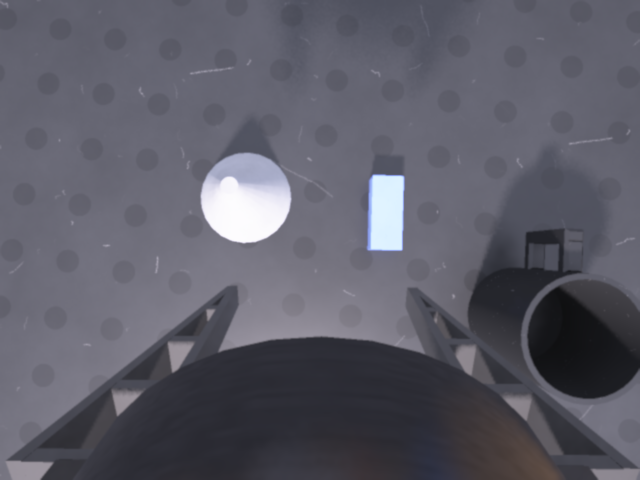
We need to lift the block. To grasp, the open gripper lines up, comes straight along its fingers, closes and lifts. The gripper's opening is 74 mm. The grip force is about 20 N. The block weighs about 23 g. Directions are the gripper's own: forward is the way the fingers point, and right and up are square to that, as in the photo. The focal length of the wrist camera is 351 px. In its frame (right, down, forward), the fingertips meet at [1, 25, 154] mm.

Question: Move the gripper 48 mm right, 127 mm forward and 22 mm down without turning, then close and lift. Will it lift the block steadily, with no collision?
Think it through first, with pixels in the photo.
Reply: Open fingertips: [336, 248] and [428, 249]
Their height above the table: 5 mm
Way in: clear.
The fingers overlap it by 13 mm from their tips.
Width at the pads: 23 mm
Once gripped, the pads press on it head-on.
Weight: about 23 g
Center of mass: [385, 213]
The pads can hold that.
Answer: Yes.

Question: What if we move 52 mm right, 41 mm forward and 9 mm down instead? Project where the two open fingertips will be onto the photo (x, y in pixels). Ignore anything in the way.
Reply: [348, 276] and [481, 277]

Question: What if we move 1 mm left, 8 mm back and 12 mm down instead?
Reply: [233, 328] and [405, 330]

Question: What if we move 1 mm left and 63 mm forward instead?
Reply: [260, 247] and [380, 248]
